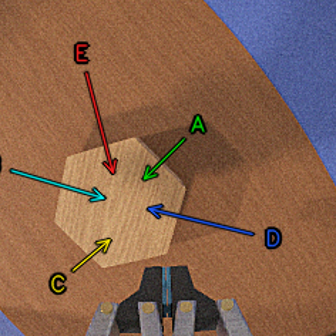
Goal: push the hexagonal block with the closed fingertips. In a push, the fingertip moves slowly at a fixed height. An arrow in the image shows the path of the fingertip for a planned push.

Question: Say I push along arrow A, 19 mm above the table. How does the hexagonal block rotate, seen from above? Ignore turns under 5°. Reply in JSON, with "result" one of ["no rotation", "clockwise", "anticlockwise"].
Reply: {"result": "no rotation"}
